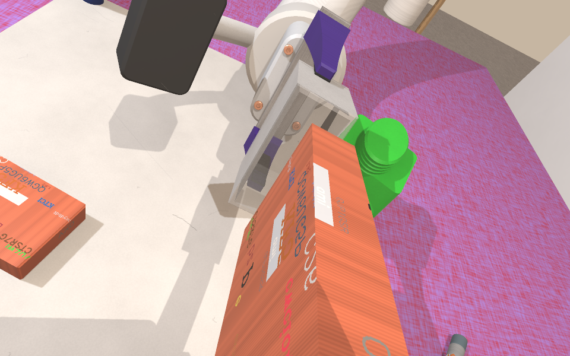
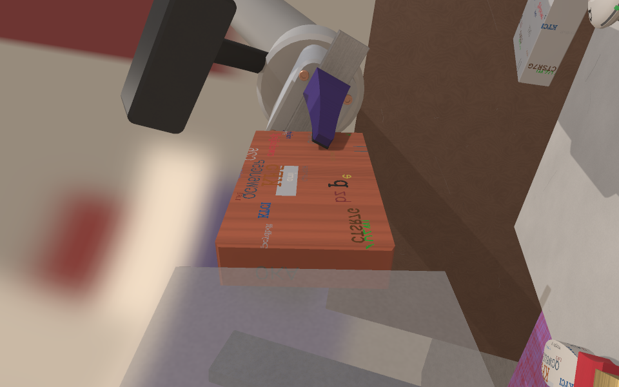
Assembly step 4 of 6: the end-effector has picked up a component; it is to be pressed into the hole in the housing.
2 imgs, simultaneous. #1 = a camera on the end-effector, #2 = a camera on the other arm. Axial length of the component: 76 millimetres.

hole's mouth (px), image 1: (288, 164)
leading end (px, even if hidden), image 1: (295, 189)
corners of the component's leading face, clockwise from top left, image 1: (313, 125), (349, 145), (280, 241), (248, 226)
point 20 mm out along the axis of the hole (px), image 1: (284, 196)
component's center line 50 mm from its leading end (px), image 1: (287, 334)
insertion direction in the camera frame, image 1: [0.05, -0.51, 0.86]
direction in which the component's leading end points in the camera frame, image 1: [0.05, -0.51, 0.86]
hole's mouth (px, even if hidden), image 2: (309, 309)
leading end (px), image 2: (304, 268)
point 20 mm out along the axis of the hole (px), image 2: (310, 249)
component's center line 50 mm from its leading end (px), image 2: (307, 175)
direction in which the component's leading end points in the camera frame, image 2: [-0.01, 0.50, -0.87]
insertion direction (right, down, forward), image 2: [-0.01, 0.50, -0.87]
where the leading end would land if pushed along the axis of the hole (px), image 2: (302, 318)
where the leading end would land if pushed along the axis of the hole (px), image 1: (296, 164)

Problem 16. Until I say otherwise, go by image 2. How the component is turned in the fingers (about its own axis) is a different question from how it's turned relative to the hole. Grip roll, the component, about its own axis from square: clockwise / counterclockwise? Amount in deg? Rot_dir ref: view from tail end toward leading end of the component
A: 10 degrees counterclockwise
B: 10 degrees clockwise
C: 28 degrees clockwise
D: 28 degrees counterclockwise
C

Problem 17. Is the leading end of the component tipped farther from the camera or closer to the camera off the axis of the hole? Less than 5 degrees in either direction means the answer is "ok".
ok

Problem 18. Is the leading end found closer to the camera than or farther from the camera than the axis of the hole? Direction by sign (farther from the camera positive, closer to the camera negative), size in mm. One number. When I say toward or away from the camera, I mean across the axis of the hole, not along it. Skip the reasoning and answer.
+2.6

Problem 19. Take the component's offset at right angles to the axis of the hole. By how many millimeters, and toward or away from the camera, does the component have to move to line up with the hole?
2.6 mm toward the camera.

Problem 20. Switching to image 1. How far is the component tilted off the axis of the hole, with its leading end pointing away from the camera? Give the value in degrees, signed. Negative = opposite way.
0
